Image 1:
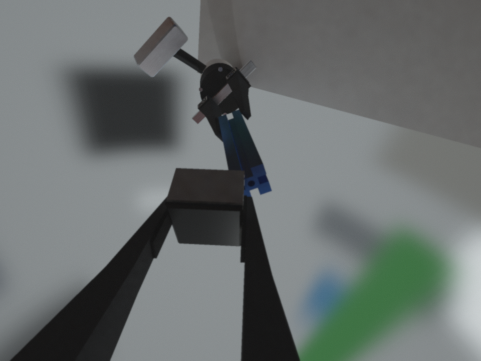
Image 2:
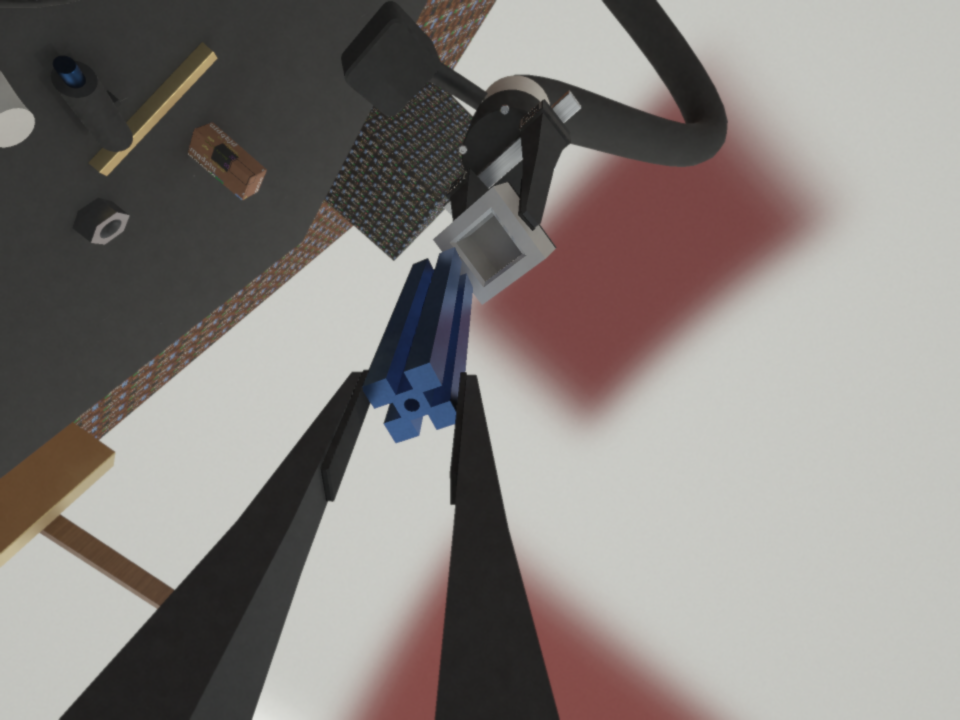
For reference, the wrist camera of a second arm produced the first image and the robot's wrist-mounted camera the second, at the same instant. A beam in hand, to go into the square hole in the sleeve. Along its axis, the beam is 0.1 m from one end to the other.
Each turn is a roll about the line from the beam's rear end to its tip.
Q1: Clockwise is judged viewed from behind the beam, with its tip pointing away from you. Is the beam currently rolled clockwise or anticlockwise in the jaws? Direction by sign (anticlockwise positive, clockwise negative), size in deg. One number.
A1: +24
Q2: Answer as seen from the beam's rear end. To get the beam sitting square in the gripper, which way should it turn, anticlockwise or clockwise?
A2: Clockwise
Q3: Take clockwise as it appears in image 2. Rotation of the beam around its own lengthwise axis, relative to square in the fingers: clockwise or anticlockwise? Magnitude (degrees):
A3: Anticlockwise, 24 deg
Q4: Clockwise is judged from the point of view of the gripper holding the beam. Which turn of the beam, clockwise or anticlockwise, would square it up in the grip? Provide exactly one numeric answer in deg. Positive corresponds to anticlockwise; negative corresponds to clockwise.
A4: -24
